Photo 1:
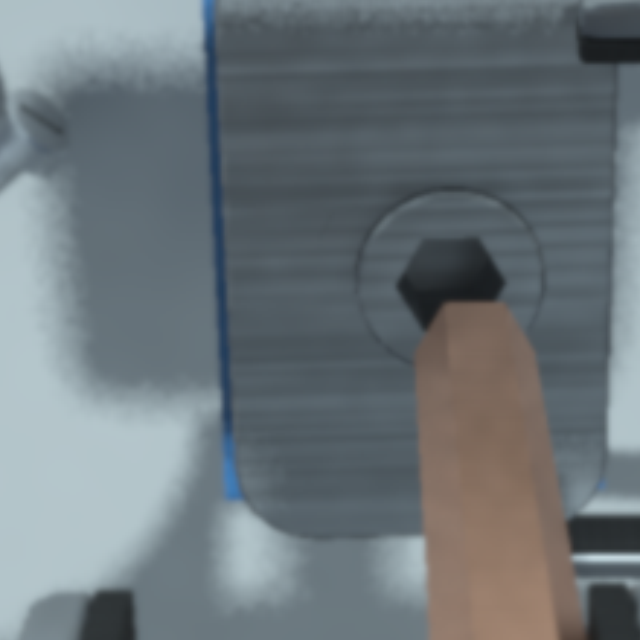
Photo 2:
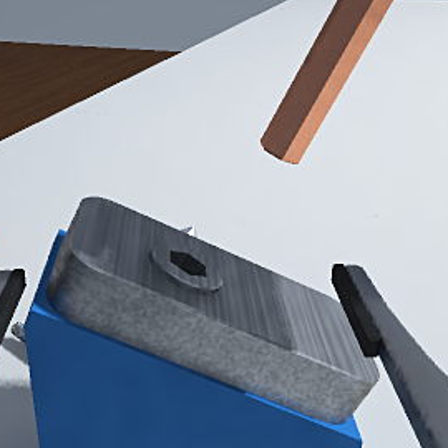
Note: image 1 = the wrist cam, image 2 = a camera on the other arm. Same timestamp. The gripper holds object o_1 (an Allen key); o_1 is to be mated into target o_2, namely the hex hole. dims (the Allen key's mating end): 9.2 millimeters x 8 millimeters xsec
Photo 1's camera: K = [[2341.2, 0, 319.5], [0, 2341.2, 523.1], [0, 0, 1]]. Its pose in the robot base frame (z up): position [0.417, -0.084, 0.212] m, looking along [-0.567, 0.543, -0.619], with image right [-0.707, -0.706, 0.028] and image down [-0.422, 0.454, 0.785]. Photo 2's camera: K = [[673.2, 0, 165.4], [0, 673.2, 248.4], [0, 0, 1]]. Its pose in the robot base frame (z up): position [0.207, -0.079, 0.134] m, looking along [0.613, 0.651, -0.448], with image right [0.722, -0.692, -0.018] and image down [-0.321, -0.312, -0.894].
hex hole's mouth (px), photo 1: (450, 284)
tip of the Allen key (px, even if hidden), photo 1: (473, 349)
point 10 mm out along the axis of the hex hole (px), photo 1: (458, 323)
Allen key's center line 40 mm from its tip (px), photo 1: (501, 580)
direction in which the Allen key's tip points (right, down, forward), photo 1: [0.02, -0.42, 0.91]
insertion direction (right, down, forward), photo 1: [-0.02, -0.42, 0.91]
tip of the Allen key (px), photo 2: (277, 154)
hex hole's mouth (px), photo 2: (188, 263)
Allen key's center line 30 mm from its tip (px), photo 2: (358, 12)
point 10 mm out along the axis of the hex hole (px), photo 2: (209, 225)
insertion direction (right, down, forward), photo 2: [-0.43, 0.81, 0.41]
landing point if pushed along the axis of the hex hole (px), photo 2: (209, 272)
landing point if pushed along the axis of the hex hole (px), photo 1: (447, 229)

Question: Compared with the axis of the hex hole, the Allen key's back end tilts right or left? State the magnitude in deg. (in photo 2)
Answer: left, 1°

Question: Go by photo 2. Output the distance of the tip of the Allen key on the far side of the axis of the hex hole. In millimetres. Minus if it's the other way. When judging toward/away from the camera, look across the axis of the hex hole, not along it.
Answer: 1.6

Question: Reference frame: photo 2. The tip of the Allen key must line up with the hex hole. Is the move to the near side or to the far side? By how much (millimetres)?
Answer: near side, 1.6 mm

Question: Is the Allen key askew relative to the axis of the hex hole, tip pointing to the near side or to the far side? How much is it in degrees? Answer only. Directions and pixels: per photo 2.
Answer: near side, 2°

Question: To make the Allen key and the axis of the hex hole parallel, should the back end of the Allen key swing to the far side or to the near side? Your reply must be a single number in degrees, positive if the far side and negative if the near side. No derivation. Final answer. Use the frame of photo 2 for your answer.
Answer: -2

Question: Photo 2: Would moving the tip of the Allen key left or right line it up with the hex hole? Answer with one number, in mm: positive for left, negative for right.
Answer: 4.9

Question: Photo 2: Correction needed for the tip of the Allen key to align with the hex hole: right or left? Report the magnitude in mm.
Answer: left, 4.9 mm

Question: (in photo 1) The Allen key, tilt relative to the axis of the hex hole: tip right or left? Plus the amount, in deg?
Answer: right, 2°

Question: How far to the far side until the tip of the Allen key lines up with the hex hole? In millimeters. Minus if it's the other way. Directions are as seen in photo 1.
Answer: 5.1

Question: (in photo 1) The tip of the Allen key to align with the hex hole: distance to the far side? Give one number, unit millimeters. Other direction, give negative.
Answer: 5.1
